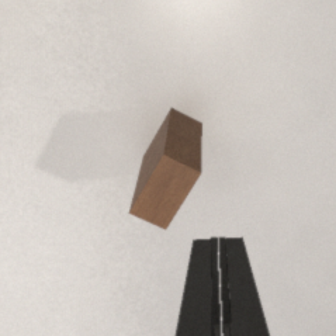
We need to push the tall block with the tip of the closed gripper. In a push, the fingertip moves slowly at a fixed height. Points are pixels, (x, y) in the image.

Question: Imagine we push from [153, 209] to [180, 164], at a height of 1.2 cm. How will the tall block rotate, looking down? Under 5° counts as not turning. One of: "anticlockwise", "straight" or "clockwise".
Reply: anticlockwise
